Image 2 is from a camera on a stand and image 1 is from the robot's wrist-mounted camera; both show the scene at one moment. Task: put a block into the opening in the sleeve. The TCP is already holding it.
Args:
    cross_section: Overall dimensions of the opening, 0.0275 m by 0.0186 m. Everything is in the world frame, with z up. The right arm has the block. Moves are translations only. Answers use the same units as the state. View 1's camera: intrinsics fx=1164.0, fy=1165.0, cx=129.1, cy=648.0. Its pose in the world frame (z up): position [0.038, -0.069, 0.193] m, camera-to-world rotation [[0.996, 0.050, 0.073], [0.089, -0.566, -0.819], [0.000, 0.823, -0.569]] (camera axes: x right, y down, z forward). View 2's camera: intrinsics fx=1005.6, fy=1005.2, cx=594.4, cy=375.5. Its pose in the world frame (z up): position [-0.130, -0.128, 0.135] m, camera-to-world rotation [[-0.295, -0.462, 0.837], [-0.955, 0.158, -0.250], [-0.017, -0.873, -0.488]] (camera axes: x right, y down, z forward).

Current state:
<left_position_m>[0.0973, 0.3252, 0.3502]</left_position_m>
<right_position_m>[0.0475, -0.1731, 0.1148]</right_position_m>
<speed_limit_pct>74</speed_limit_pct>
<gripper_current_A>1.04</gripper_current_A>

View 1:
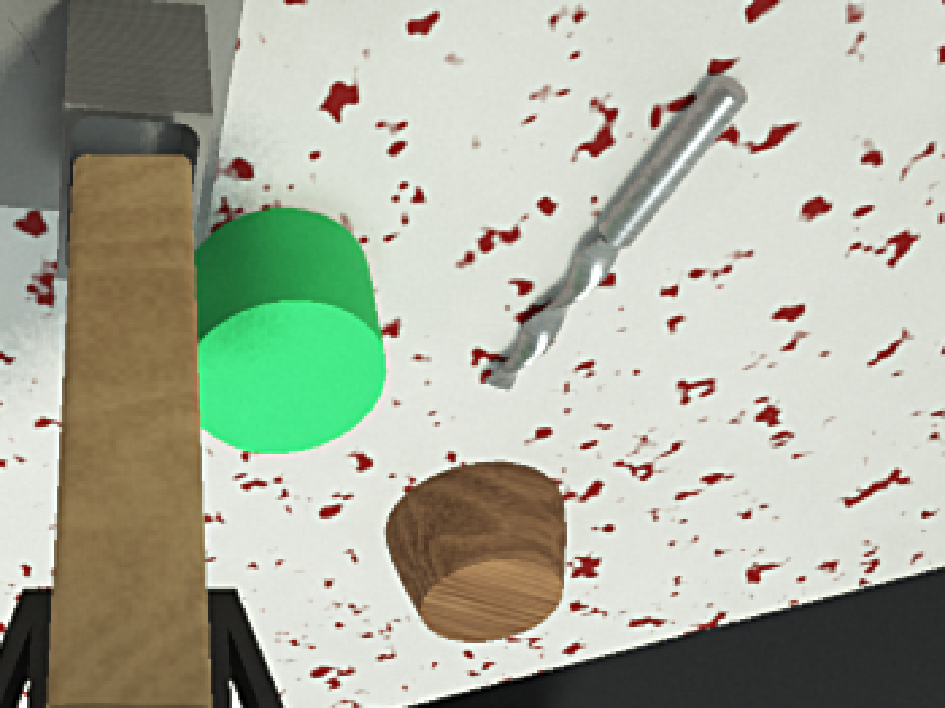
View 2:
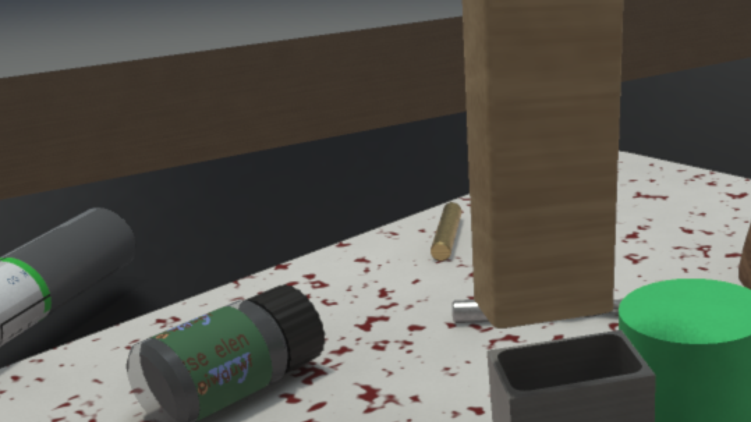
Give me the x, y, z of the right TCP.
[0.0475, -0.1731, 0.1148]
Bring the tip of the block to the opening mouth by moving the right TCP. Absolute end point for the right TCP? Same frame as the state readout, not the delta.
[0.0476, -0.1780, 0.1011]
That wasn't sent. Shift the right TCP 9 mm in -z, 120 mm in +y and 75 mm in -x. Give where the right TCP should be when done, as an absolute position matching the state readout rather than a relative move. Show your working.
Now at [0.0475, -0.1731, 0.1148]
Move by [-0.0750, 0.1200, -0.0090]
x: 0.0475 - 0.0750 = -0.0275
y: -0.1731 + 0.1200 = -0.0531
z: 0.1148 - 0.0090 = 0.1058
Final answer: [-0.0275, -0.0531, 0.1058]
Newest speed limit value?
74%
